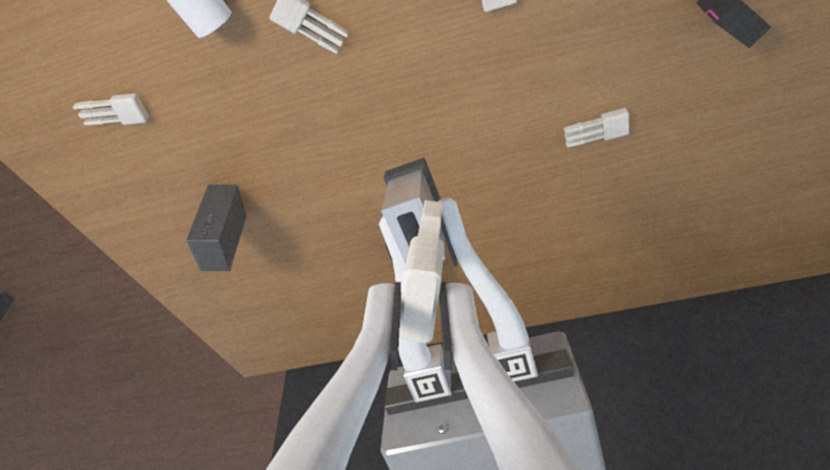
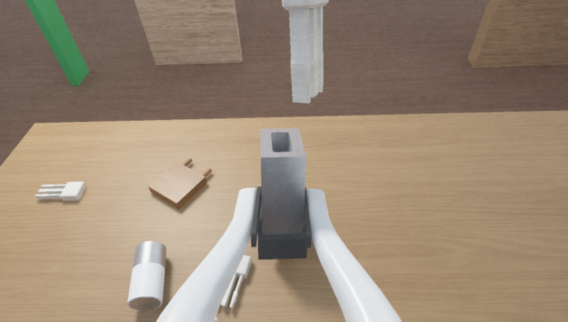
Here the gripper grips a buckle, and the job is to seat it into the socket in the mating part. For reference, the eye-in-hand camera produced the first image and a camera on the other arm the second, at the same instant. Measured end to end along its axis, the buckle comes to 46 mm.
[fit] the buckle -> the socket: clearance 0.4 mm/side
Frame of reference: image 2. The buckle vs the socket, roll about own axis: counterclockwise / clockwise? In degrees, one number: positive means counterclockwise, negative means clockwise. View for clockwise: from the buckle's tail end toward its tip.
-27

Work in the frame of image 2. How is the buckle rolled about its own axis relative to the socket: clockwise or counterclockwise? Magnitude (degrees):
27 deg clockwise

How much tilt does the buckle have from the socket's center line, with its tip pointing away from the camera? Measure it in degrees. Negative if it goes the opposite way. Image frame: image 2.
1

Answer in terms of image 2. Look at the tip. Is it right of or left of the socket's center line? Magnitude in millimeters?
9 mm right

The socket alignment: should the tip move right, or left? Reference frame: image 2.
Left

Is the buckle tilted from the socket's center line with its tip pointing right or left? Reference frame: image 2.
Right

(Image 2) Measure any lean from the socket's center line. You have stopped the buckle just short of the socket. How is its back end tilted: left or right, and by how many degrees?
Left, 4°

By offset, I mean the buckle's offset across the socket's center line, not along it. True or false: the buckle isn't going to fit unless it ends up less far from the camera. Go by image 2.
True

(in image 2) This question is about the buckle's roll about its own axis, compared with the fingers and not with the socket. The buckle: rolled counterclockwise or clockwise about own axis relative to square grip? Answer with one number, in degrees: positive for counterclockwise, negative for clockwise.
-6
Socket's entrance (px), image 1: (413, 235)
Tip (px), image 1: (431, 223)
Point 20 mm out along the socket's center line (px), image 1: (411, 263)
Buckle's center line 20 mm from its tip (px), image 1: (426, 255)
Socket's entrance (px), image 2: (281, 141)
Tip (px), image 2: (308, 96)
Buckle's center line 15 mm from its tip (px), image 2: (307, 51)
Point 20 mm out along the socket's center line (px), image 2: (281, 82)
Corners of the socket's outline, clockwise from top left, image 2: (271, 132), (288, 132), (293, 151), (272, 152)
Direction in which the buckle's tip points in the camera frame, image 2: [0.05, 0.90, 0.44]
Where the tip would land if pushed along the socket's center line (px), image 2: (306, 132)
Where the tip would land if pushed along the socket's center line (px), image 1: (431, 206)

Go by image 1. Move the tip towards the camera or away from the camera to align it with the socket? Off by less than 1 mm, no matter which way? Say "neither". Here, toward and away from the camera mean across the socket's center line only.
Away

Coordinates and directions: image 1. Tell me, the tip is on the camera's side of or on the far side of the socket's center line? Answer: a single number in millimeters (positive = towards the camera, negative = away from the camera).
11

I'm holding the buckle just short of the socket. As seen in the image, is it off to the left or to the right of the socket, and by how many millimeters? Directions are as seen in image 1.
To the right, 6 mm

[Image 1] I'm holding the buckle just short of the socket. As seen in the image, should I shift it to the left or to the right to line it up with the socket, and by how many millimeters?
To the left, 6 mm
